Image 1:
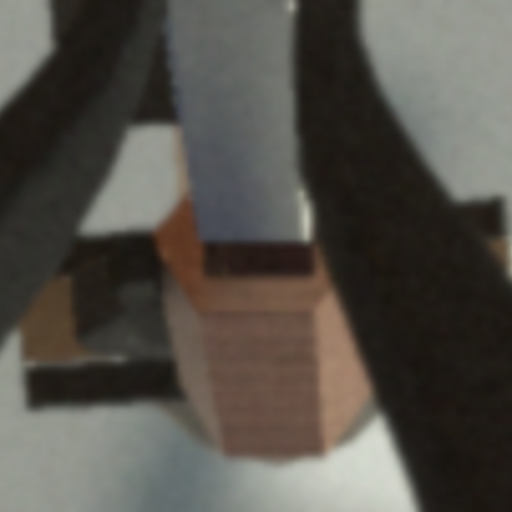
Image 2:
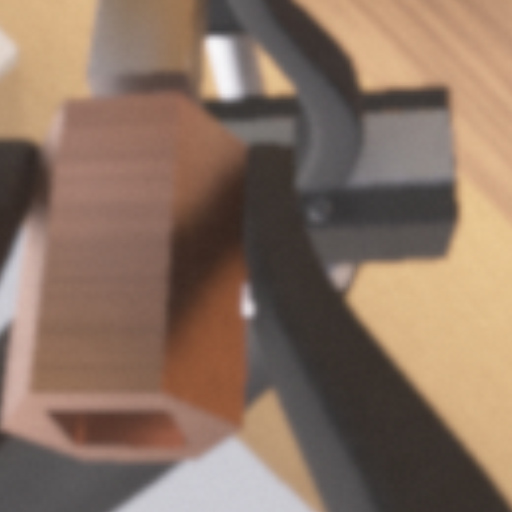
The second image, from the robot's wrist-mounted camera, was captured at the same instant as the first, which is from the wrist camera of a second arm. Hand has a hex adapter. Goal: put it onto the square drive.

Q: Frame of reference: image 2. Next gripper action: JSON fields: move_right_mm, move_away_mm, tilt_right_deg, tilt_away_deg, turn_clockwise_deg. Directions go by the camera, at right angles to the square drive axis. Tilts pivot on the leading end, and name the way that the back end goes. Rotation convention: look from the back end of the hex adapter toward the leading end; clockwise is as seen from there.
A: {"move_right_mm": 0.0, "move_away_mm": -0.1, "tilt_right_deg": 0, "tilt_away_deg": 0, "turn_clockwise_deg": 0}
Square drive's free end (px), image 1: (256, 198)
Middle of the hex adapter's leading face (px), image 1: (260, 234)
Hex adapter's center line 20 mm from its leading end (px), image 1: (270, 327)
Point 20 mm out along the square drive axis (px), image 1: (267, 297)
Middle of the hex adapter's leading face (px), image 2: (140, 149)
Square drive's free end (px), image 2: (145, 103)
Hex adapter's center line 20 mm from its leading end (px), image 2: (128, 299)
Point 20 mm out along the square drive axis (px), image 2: (133, 246)
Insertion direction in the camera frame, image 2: [0.02, -0.80, 0.60]
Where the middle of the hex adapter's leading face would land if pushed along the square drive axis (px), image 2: (144, 104)
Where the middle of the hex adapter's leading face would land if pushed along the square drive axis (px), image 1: (256, 198)

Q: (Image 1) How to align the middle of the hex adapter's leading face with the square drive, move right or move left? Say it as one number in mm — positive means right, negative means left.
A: 0.0
